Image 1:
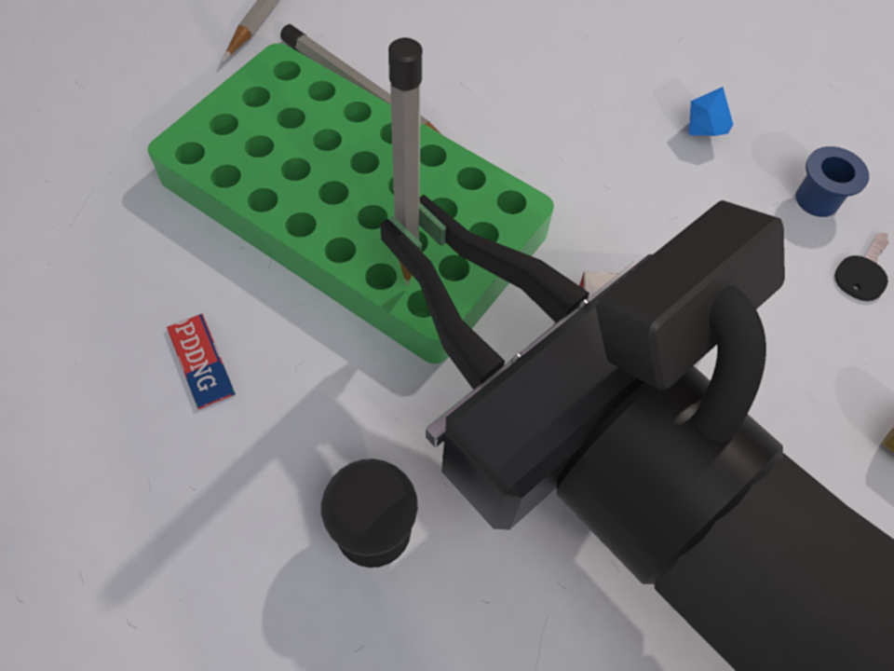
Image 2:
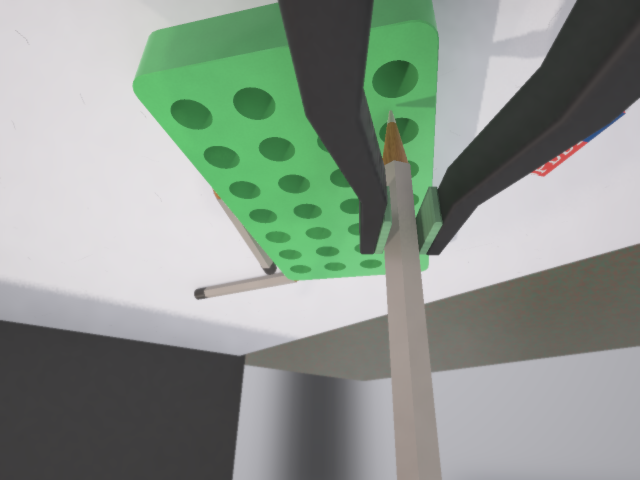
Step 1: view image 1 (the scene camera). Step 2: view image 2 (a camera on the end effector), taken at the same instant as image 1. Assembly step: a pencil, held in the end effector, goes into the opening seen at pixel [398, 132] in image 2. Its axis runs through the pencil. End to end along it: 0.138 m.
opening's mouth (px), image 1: (381, 276)
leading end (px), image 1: (407, 285)
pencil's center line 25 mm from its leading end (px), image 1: (407, 254)
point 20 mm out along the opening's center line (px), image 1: (379, 252)
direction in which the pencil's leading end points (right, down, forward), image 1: [-0.04, 0.49, 0.87]
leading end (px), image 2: (390, 111)
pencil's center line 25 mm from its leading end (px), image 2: (395, 168)
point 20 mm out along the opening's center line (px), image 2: (403, 174)
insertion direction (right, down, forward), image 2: [0.02, -0.89, 0.46]
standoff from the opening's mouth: 3 mm
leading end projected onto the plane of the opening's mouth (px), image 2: (390, 105)
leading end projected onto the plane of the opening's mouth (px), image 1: (407, 288)
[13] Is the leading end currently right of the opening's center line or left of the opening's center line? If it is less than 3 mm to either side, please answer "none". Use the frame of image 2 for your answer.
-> none
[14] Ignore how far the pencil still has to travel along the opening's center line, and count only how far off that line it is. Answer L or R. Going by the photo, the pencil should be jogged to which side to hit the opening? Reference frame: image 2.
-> R
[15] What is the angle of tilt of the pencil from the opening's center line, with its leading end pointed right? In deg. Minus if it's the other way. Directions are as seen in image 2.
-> +0.5
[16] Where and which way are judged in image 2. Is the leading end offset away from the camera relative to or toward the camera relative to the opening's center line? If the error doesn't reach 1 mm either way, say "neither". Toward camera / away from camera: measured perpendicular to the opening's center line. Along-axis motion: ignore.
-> toward
